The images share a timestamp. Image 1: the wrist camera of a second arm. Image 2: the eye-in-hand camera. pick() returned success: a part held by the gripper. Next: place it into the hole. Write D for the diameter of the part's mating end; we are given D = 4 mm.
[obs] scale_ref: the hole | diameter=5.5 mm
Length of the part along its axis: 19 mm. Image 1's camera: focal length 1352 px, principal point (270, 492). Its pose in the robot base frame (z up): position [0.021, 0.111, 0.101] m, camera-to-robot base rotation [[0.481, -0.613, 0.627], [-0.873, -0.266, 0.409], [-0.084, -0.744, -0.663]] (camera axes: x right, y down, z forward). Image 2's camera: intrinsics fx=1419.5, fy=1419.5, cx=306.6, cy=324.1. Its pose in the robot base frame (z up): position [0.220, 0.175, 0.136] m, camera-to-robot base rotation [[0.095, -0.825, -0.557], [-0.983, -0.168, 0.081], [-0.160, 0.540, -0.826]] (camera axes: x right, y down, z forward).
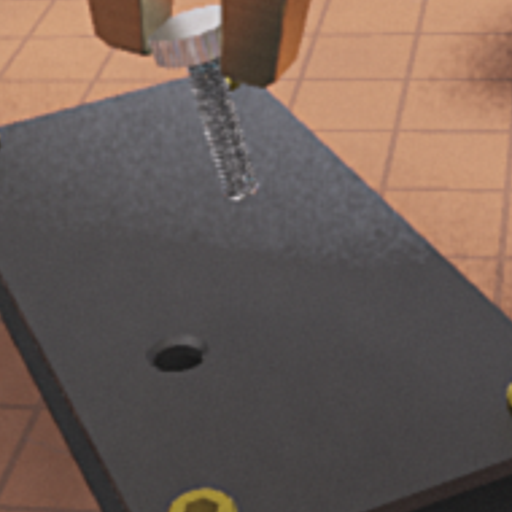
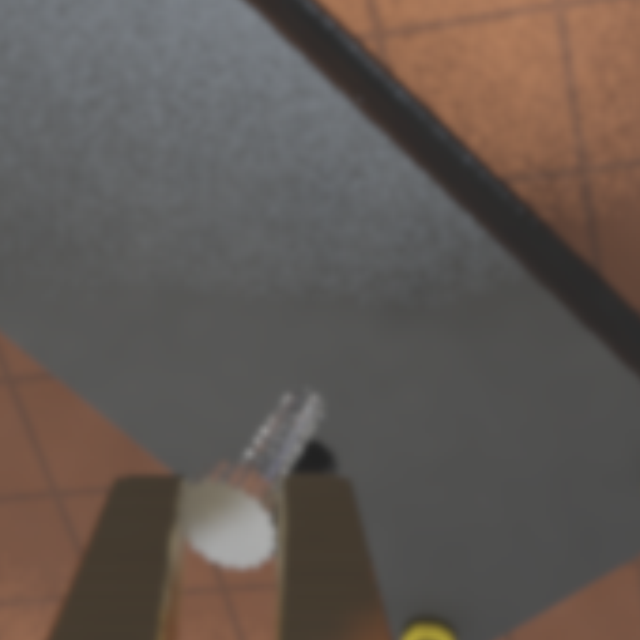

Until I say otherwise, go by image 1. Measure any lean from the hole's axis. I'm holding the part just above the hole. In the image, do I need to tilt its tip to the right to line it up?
No
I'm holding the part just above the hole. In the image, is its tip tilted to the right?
Yes
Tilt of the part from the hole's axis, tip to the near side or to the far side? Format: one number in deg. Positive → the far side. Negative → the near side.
-6.6
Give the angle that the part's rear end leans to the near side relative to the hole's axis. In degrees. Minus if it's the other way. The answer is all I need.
-6.6
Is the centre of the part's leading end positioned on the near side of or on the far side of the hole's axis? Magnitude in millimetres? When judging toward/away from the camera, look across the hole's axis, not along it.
Far side, 14 mm
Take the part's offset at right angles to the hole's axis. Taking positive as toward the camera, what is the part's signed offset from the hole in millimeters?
-14 mm
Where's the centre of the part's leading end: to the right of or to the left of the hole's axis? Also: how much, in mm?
Right, 10 mm
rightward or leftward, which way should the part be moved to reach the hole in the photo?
leftward
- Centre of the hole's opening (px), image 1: (177, 353)
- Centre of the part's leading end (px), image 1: (242, 191)
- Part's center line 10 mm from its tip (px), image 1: (216, 108)
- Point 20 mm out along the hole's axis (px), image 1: (151, 192)
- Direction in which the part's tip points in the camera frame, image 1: [0.26, 0.78, 0.57]
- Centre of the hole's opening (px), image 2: (306, 462)
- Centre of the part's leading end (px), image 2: (305, 404)
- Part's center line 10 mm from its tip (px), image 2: (266, 463)
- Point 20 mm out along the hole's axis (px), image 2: (274, 587)
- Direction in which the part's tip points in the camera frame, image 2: [0.36, -0.50, 0.79]
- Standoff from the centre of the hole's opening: 11 mm
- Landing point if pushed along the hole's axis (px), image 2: (322, 341)
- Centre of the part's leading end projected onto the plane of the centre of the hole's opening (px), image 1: (251, 276)
